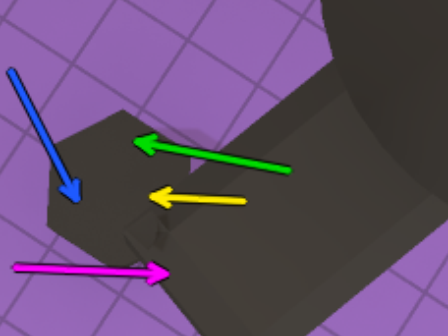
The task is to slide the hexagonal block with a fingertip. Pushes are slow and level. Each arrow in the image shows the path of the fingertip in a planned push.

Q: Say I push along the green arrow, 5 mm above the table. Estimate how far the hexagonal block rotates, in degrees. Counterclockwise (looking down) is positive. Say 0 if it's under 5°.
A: 40
